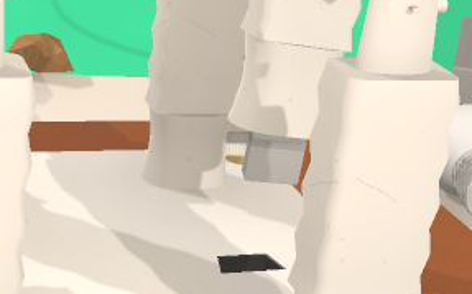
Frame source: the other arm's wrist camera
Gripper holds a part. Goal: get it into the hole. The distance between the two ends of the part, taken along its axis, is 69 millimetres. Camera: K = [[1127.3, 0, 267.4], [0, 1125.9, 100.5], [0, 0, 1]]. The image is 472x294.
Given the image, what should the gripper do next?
Tilt the part's upper end 4° left and 6° toward the camera, pivoting on its tip. Roll it 3° counterclockwise, as seen from its upper end. Move the part 1.0 mm left and 2.8 mm toward the camera. Then slide it straight in.
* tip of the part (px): (266, 178)
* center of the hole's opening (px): (247, 262)
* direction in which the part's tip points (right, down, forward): [-0.20, 0.96, 0.21]
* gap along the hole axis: 13.9 mm
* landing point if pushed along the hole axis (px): (255, 256)
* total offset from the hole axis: 2.9 mm
